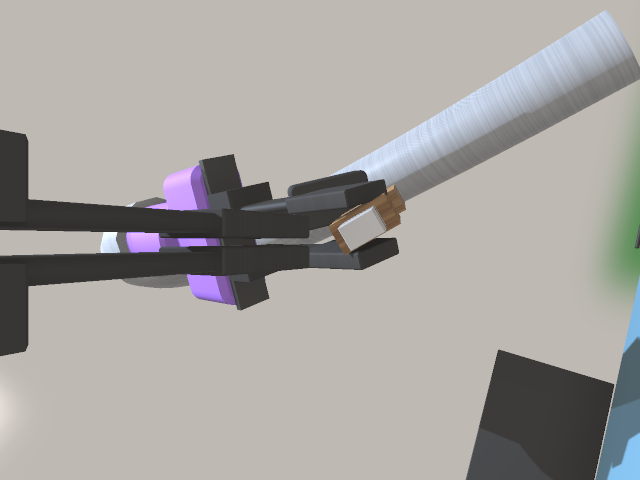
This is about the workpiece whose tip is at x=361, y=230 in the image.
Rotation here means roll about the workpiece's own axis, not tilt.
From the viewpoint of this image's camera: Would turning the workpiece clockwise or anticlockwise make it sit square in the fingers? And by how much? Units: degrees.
19 deg clockwise
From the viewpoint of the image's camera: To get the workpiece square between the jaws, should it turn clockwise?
yes
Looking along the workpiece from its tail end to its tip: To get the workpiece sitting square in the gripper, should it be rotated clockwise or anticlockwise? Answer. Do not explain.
anticlockwise
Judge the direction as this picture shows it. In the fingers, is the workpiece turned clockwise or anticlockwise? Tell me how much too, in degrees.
19 deg anticlockwise
